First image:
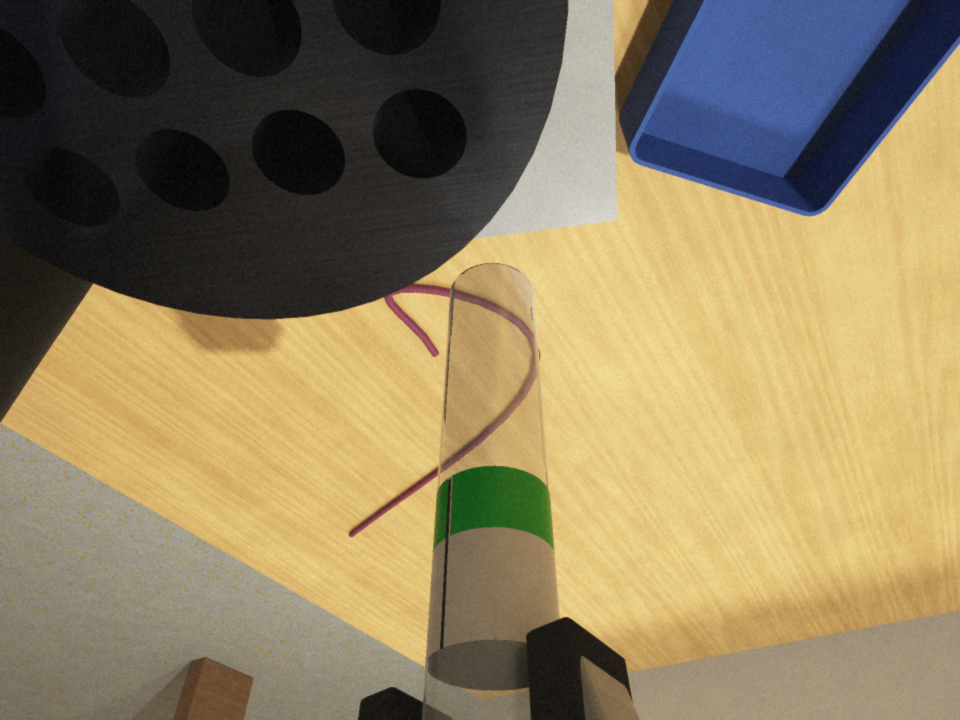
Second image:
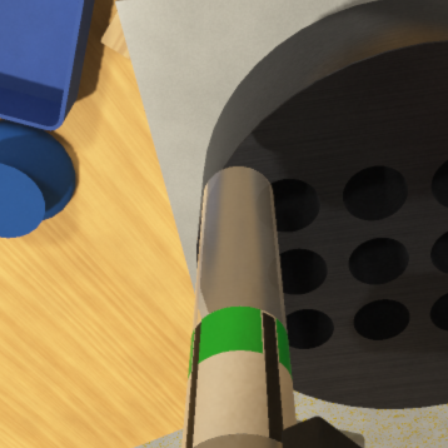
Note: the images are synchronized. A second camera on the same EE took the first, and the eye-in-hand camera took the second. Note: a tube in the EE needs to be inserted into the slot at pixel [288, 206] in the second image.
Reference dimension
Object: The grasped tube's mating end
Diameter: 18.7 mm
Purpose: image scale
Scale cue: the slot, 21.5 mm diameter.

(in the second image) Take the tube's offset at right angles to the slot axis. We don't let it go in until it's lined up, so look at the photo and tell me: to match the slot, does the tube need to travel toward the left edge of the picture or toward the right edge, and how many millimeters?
Toward the right edge, 14.5 mm
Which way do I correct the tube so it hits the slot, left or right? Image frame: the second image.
right
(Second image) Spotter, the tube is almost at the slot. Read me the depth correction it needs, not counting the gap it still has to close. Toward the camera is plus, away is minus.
-24.4 mm
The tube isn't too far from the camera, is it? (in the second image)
No, it isn't.
